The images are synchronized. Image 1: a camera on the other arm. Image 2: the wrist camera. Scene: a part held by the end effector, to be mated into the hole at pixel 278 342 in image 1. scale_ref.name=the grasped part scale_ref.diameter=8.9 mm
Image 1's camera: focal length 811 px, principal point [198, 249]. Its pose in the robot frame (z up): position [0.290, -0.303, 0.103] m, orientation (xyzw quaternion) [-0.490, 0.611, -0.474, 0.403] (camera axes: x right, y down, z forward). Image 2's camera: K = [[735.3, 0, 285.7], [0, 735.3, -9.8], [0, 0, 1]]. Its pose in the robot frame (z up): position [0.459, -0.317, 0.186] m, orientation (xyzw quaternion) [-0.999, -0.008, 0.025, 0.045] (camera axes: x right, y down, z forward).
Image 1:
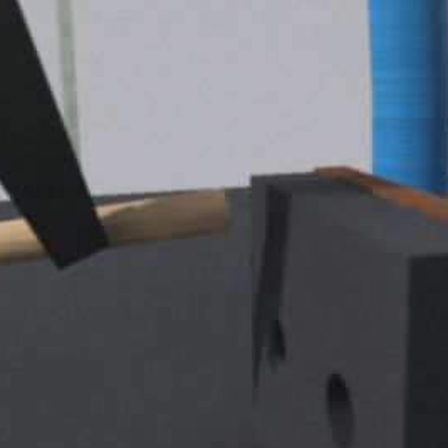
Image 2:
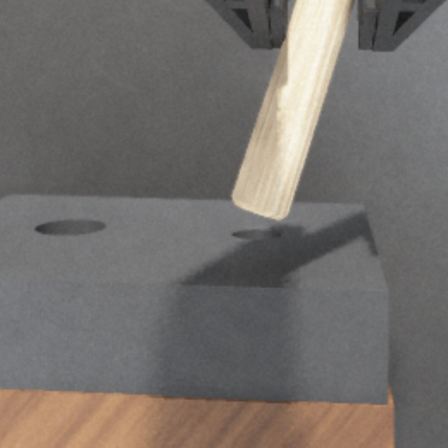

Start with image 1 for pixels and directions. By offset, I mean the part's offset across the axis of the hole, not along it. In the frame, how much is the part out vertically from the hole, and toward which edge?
28.5 mm, toward the top edge
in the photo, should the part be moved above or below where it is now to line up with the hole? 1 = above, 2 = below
2
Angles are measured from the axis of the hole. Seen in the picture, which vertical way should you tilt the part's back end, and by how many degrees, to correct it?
Up, 3°
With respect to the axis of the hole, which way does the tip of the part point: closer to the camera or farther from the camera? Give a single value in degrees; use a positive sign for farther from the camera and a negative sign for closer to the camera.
-18
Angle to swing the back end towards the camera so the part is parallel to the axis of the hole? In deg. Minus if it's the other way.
18
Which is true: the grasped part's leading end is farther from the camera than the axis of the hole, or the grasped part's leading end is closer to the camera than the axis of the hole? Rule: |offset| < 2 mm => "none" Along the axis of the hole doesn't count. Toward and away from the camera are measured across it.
closer
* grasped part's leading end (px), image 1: [227, 209]
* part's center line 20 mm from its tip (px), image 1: [133, 223]
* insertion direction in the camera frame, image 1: [0.98, -0.07, 0.18]
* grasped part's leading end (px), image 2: [257, 211]
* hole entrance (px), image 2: [257, 232]
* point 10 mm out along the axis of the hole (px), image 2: [258, 179]
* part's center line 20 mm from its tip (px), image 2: [298, 85]
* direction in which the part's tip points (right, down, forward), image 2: [-0.31, 0.93, -0.21]
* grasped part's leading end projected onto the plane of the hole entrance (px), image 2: [256, 279]
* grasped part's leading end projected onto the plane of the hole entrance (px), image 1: [274, 206]
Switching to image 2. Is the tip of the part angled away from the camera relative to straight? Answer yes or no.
no
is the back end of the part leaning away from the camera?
yes
